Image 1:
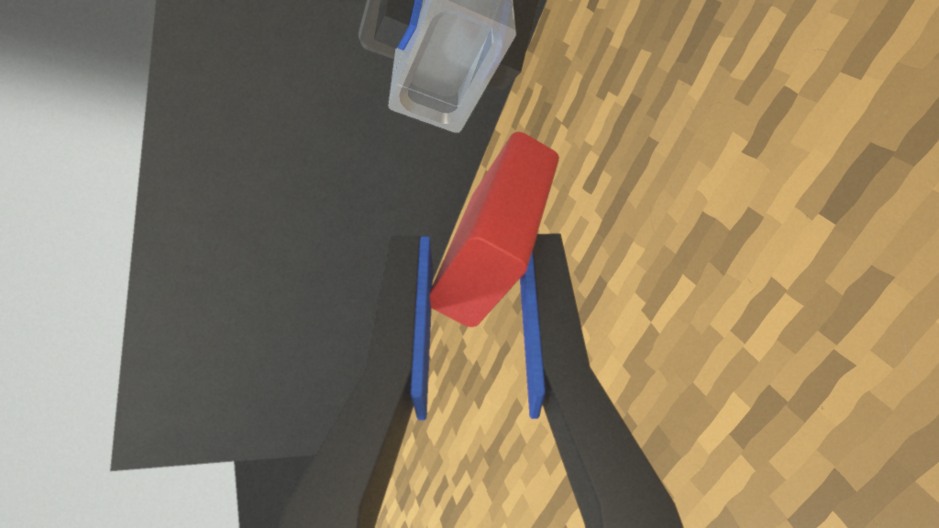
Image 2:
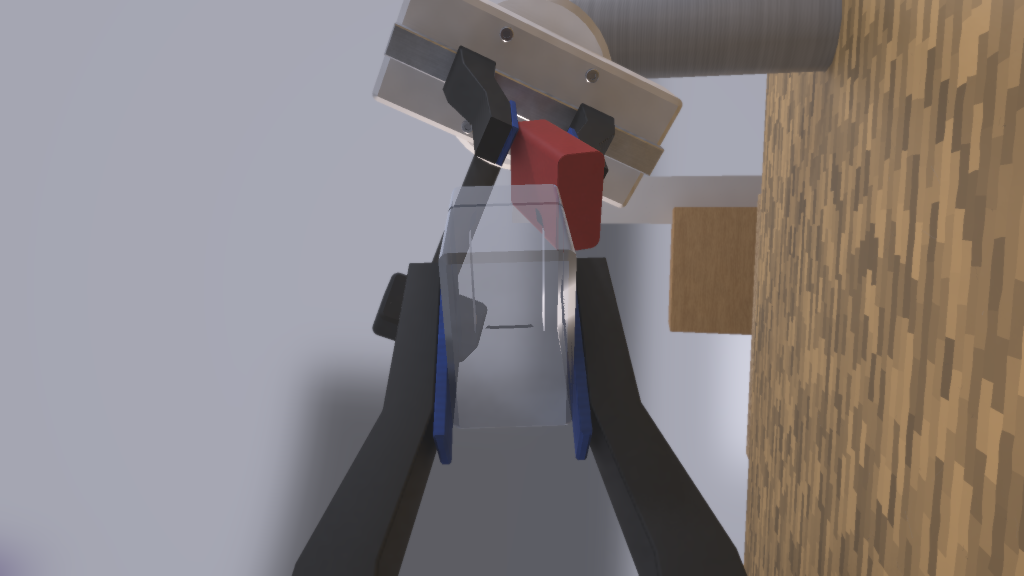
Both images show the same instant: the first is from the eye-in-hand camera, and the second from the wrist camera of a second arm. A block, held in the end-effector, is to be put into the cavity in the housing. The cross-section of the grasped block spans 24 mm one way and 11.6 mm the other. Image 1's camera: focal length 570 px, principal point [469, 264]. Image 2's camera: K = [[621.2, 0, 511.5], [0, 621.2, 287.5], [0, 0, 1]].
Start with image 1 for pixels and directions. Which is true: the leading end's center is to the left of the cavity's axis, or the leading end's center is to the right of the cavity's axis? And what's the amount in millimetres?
right, 14.3 mm

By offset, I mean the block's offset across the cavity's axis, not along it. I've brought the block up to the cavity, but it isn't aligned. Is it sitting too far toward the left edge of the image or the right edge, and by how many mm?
The right edge, 14.3 mm

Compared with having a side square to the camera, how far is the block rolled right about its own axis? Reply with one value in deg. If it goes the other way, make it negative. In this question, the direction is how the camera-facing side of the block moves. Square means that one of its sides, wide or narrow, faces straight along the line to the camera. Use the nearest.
12

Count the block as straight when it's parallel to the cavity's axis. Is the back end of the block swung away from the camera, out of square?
No

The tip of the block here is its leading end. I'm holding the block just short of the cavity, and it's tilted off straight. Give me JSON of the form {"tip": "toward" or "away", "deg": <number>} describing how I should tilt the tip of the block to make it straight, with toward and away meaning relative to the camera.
{"tip": "toward", "deg": 8}

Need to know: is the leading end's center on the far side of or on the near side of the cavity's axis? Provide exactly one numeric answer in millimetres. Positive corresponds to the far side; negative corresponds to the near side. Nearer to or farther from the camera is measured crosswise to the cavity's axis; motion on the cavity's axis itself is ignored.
10.0

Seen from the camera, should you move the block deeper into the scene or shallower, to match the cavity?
Shallower

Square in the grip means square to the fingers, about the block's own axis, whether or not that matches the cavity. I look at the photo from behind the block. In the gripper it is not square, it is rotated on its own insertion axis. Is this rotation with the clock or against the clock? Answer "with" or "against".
with

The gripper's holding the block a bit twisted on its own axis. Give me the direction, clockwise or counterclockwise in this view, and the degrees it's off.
Clockwise, 26°

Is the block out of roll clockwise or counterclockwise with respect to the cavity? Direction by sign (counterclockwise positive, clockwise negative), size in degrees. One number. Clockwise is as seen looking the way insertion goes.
1
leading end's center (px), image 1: [513, 179]
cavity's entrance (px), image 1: [448, 72]
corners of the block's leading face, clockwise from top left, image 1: [515, 127], [563, 155], [510, 223], [468, 200]
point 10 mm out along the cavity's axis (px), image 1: [447, 98]
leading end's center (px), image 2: [579, 203]
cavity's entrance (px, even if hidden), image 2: [507, 264]
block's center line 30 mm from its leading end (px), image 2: [534, 167]
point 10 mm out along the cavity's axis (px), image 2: [507, 243]
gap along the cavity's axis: 26.1 mm
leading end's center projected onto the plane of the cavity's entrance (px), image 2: [595, 250]
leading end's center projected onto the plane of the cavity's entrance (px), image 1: [507, 104]
